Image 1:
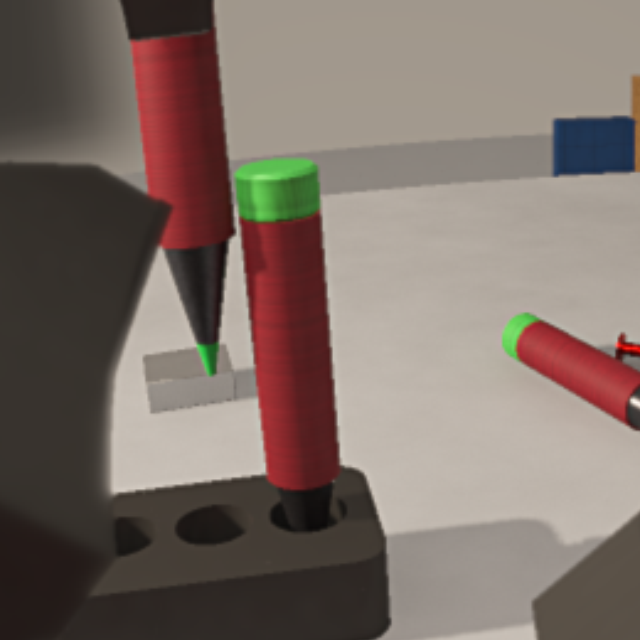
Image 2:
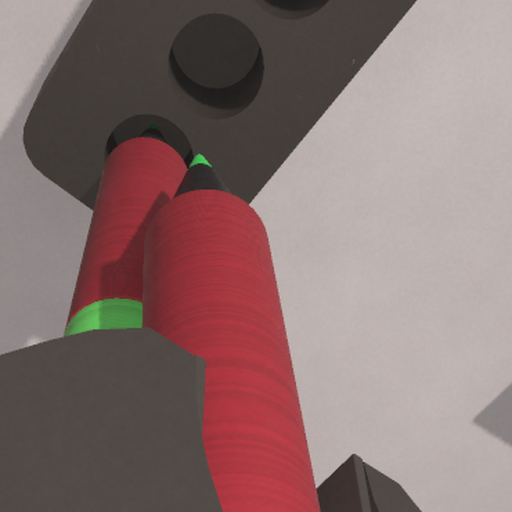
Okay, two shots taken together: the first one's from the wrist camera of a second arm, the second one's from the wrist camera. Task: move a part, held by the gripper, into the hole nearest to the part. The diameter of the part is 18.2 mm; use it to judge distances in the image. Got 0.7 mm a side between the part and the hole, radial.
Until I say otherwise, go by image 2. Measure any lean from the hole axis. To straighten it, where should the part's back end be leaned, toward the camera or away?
It should be leaned toward the camera.

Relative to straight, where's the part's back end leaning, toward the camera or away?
It's leaning away from the camera.

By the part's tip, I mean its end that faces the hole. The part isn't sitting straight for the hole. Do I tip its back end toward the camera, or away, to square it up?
Toward

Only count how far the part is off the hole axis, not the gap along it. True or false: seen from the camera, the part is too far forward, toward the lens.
False

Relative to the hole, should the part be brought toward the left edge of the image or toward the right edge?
It should be brought toward the right edge.

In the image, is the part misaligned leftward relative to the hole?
Yes

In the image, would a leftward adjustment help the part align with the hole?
No

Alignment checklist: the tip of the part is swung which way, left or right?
left

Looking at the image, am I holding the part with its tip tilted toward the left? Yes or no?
Yes

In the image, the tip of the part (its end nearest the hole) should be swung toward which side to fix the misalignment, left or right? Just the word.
right
